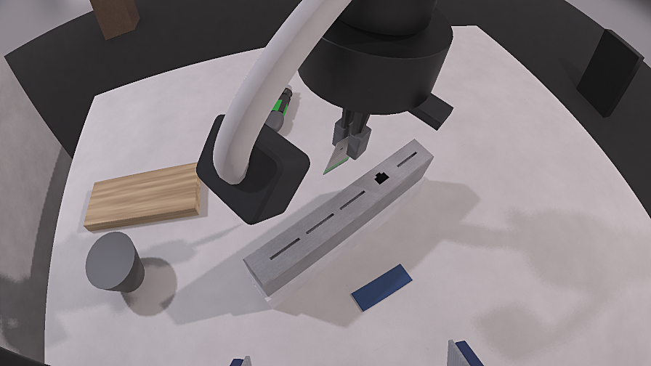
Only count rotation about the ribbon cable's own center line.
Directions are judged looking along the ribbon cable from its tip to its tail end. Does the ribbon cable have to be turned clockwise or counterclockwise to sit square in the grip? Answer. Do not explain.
clockwise
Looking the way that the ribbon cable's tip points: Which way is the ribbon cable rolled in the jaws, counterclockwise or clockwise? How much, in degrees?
13 deg clockwise
